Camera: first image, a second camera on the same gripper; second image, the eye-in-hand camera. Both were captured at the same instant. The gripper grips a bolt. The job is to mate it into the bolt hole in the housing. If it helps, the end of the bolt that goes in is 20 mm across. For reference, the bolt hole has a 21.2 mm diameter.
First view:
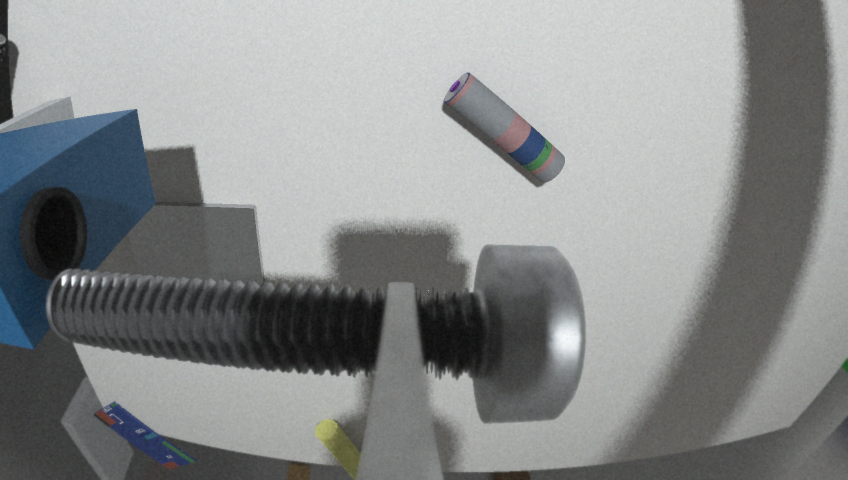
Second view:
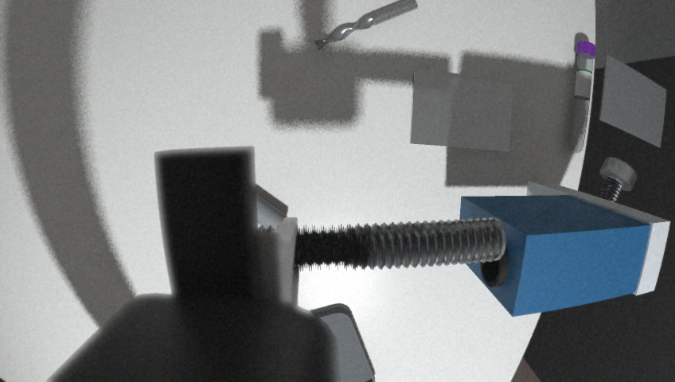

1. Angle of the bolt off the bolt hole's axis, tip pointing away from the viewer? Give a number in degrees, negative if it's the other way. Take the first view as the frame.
3
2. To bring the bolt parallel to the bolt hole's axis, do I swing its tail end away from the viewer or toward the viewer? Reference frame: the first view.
Away
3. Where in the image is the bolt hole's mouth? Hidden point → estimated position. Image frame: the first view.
[60, 233]
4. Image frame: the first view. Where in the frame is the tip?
[68, 304]
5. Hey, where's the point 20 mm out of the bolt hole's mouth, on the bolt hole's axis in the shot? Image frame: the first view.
[112, 233]
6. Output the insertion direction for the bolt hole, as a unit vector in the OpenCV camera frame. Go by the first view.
[-1.00, 0.00, -0.08]
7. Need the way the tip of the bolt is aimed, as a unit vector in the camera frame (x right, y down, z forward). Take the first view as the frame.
[-1.00, -0.03, -0.03]
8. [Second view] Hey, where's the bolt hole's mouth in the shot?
[490, 261]
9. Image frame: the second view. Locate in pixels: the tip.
[496, 239]
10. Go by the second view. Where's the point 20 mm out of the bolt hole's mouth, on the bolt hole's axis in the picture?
[452, 264]
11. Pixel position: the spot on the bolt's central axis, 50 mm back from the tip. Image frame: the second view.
[389, 245]
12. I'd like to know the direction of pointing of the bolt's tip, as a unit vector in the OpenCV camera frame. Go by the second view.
[1.00, -0.02, 0.05]
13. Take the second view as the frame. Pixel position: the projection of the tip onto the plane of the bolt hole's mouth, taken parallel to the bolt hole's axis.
[503, 238]
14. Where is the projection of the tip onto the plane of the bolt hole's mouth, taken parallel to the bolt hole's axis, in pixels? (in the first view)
[59, 303]
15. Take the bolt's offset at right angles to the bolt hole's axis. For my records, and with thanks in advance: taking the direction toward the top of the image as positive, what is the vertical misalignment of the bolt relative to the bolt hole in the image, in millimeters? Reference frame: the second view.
+10.5 mm
